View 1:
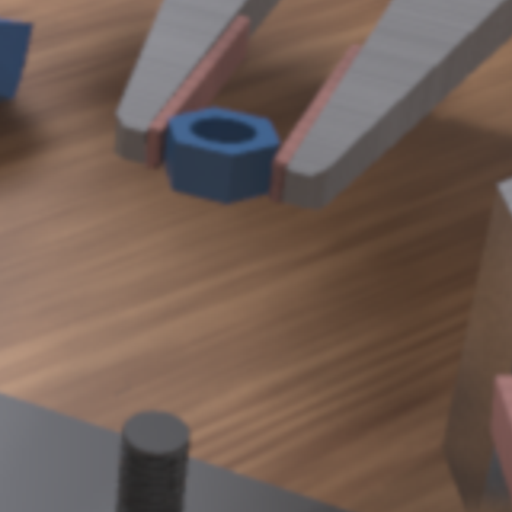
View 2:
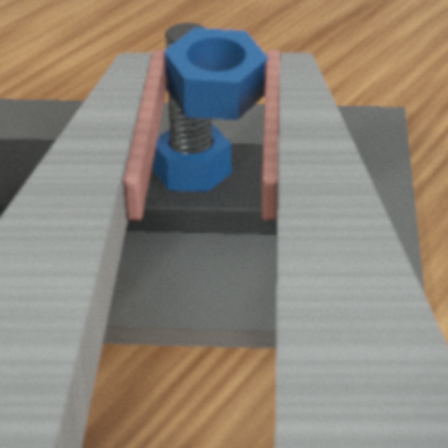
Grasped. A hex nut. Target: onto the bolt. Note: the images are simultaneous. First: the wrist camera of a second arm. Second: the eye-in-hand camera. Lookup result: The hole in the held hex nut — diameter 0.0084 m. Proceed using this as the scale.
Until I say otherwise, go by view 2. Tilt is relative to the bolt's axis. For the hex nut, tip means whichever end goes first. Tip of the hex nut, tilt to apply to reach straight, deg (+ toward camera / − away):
8°

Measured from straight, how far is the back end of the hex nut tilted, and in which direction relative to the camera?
8°, toward the camera

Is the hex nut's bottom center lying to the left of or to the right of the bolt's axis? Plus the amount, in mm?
right, 4.2 mm

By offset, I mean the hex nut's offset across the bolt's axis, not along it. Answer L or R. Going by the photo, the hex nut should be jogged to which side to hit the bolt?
L

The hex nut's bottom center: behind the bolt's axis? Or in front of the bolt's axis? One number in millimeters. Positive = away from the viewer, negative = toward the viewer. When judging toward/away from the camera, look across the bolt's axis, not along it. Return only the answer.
-39.1

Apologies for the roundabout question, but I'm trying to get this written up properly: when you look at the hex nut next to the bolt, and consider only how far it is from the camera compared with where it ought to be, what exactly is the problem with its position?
It's too close to the camera
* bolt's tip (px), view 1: (156, 431)
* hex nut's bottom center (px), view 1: (218, 181)
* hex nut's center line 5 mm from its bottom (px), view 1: (222, 143)
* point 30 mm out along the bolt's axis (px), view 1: (177, 204)
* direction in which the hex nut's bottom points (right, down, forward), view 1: [-0.08, 0.87, 0.48]
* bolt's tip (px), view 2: (186, 31)
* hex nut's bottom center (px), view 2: (215, 92)
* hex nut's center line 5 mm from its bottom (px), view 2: (216, 64)
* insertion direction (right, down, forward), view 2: [0.00, 0.90, 0.44]
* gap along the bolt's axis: 8.8 mm
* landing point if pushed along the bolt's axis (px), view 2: (217, 145)
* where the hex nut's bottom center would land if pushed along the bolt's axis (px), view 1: (211, 239)
